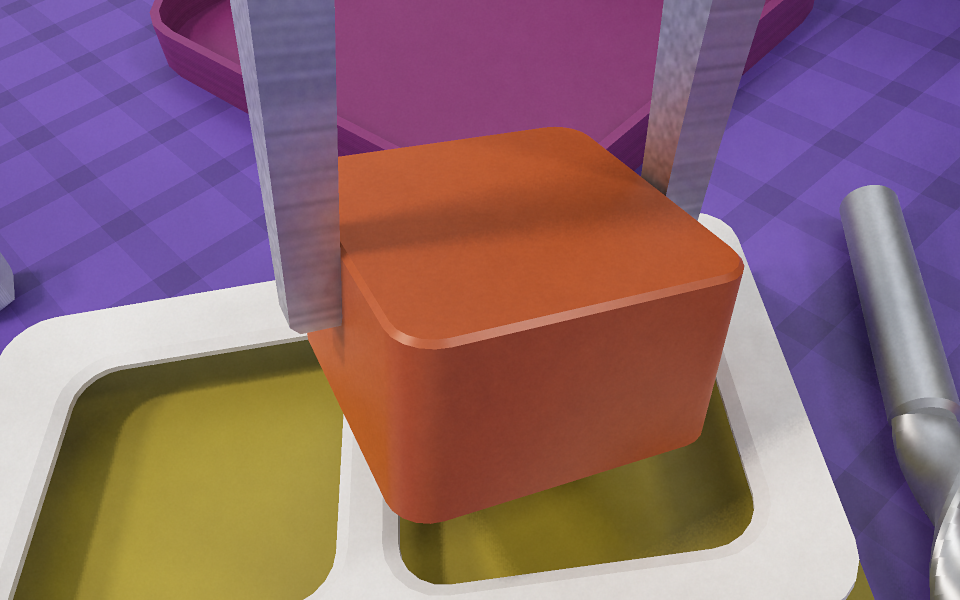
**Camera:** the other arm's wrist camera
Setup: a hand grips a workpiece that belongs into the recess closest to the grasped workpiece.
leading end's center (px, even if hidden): (494, 377)
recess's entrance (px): (556, 411)
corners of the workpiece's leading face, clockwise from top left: (304, 324), (555, 271), (710, 437), (404, 532)
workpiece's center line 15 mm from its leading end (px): (501, 290)
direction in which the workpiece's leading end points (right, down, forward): [-0.05, 0.82, 0.56]
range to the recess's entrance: 13.3 cm
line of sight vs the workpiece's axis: 50.6 deg
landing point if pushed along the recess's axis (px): (503, 410)
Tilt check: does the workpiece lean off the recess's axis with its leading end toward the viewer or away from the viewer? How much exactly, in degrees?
toward, 11.1 deg
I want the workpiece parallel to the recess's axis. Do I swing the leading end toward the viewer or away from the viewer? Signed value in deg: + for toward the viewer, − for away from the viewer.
-11.1
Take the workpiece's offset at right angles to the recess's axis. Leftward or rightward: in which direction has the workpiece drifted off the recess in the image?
Leftward
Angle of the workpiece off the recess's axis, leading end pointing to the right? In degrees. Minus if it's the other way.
-14.1
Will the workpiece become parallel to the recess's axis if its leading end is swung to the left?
no
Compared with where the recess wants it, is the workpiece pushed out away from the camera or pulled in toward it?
Pushed out
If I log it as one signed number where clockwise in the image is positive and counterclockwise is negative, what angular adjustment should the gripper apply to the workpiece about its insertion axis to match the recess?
21.6°
